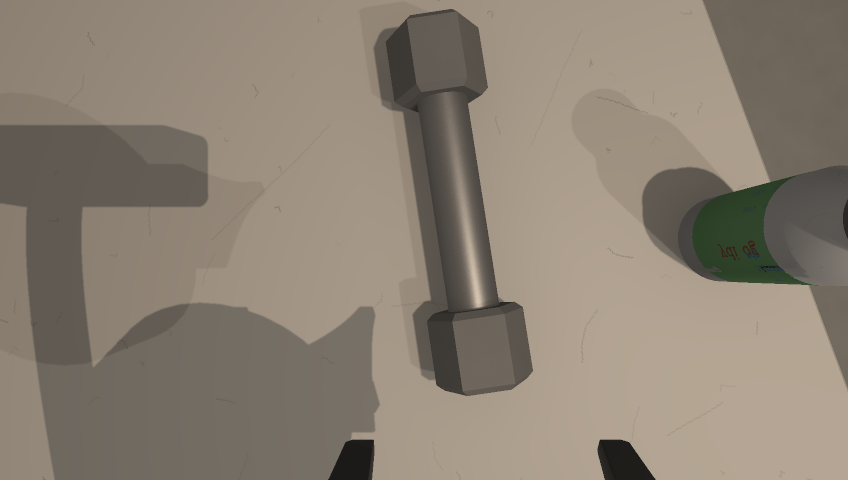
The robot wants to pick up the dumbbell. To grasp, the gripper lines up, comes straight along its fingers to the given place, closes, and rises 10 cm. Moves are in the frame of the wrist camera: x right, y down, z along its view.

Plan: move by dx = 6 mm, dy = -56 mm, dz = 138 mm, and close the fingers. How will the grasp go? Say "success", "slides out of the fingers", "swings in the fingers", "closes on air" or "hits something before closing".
slides out of the fingers

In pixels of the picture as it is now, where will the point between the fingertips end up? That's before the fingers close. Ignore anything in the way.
(463, 205)

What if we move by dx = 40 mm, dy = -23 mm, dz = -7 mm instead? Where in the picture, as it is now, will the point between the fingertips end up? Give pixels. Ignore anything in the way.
(711, 336)

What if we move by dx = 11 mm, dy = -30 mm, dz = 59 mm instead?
(498, 273)

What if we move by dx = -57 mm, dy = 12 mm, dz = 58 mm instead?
(279, 409)

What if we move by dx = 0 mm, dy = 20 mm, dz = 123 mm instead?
(452, 379)

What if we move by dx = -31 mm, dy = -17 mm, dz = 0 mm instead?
(325, 360)

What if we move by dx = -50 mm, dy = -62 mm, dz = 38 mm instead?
(283, 158)
